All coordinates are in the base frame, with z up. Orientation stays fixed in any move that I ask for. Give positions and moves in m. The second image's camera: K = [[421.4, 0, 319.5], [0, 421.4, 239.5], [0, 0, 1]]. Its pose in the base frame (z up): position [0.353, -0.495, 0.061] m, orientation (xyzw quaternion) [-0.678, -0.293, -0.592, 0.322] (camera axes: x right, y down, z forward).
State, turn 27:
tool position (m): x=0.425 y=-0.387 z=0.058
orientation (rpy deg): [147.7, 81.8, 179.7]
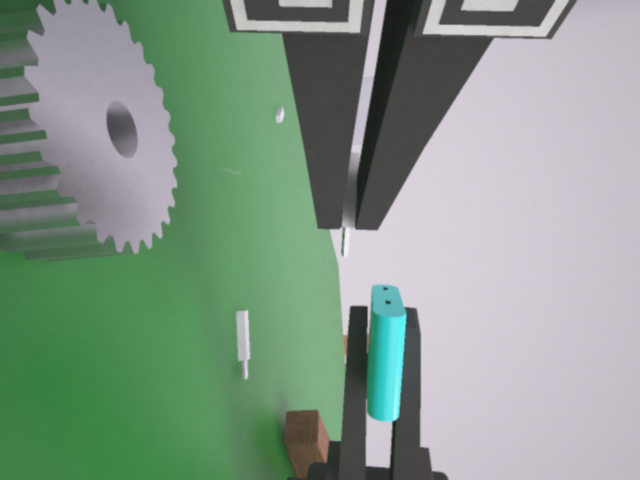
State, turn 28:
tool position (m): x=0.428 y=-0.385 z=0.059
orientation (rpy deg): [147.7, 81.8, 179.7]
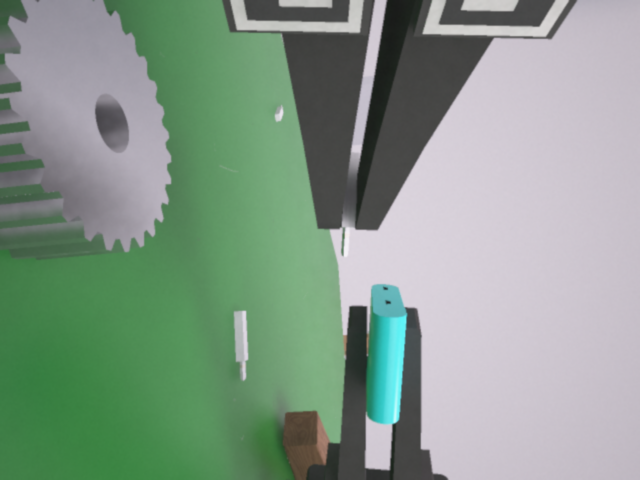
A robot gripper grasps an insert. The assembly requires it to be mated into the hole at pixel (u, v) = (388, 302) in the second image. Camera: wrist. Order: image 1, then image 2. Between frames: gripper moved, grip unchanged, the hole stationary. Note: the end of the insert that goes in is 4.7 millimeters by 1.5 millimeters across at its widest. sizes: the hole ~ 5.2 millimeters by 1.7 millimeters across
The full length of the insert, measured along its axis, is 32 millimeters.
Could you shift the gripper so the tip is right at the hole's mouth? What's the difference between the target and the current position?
x=0.020 y=-0.002 z=0.013
